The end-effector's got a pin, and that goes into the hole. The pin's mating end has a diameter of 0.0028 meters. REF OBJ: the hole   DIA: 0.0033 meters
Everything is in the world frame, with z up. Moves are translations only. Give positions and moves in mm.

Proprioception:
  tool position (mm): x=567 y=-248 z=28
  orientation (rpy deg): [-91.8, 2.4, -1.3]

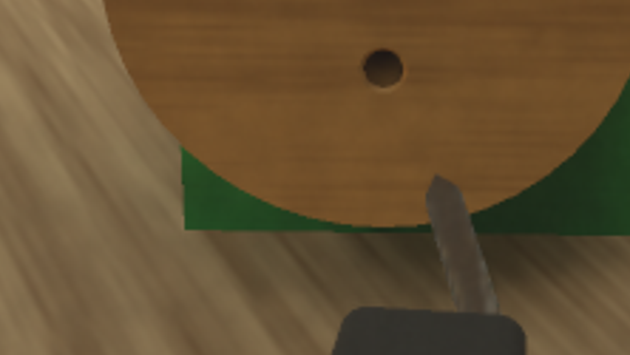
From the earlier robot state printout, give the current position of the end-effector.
x=567 y=-248 z=28
